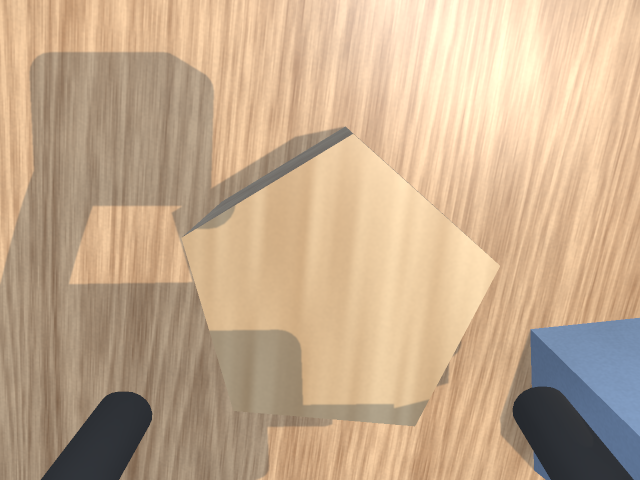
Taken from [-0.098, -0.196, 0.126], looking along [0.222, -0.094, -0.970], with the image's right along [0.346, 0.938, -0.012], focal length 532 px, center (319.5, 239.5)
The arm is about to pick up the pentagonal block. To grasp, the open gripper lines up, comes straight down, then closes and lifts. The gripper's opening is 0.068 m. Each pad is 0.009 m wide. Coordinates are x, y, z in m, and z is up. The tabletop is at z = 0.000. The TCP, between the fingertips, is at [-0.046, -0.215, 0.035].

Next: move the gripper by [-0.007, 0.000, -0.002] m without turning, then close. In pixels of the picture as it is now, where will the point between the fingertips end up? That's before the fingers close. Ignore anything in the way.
[320, 371]

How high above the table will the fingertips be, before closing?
0.033 m

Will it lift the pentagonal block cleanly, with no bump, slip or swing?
Yes

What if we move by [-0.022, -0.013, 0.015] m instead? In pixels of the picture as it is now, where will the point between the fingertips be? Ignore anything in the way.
[208, 366]

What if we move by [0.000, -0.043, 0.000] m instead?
[127, 472]

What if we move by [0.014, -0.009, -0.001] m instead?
[312, 478]

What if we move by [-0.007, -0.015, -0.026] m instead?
[260, 344]
